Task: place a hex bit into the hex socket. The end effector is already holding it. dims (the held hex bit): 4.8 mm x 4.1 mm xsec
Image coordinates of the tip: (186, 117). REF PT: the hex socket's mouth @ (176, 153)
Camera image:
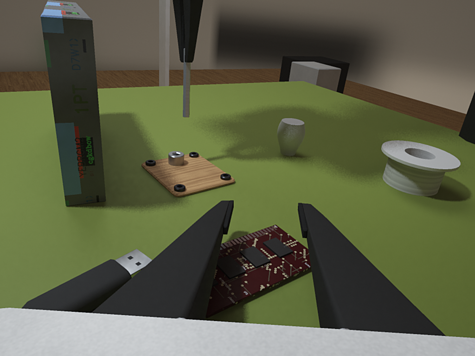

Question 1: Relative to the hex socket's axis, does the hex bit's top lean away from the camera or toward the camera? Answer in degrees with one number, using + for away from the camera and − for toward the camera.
10.7
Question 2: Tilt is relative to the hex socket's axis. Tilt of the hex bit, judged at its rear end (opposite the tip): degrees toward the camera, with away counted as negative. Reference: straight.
-10.7°
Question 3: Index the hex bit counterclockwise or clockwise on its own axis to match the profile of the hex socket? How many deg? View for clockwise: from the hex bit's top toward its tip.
Hard to tell from this view: probably between 3.0 degrees counterclockwise and 68.0 degrees counterclockwise. I'd look again from closer, or from another side.
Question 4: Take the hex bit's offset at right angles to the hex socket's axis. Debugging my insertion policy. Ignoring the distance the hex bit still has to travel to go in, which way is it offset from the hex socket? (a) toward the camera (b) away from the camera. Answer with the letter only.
b
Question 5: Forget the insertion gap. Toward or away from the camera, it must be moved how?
Toward the camera
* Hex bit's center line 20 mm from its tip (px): (186, 86)
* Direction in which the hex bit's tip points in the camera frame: [-0.06, 0.96, 0.27]
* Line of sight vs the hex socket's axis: 67.1 degrees
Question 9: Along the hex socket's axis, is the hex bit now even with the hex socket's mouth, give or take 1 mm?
No
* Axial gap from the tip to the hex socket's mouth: 23 mm
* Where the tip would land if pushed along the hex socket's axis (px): (185, 149)
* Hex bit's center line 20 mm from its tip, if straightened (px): (187, 87)
